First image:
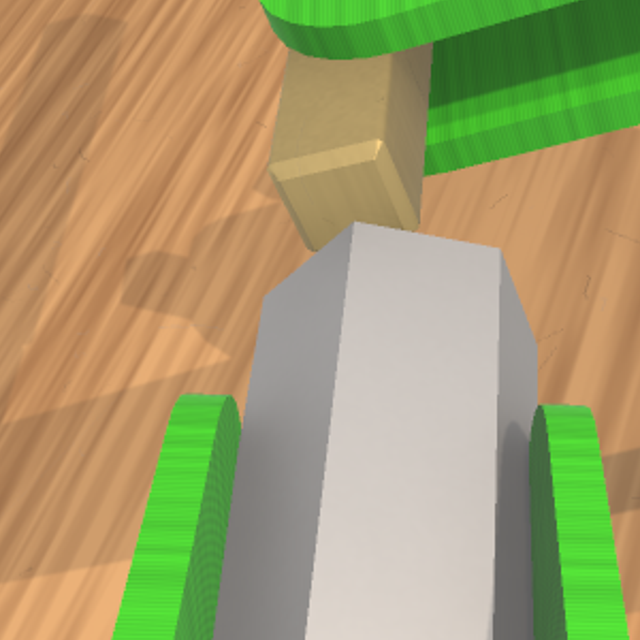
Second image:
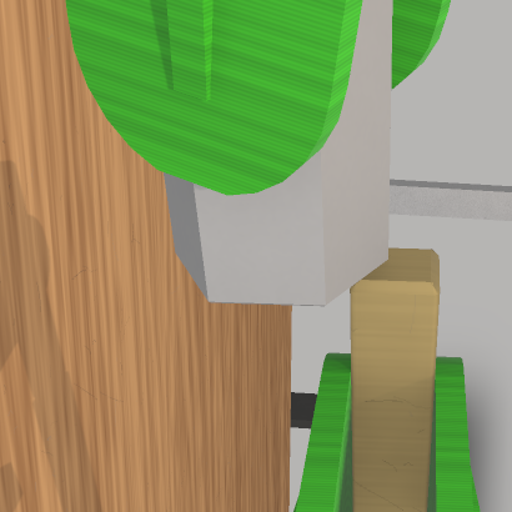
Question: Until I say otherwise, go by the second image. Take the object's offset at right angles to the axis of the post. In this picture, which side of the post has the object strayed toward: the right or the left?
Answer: It has strayed toward the left.
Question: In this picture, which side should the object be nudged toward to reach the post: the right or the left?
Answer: It should be nudged toward the right.
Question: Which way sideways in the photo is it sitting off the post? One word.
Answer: left
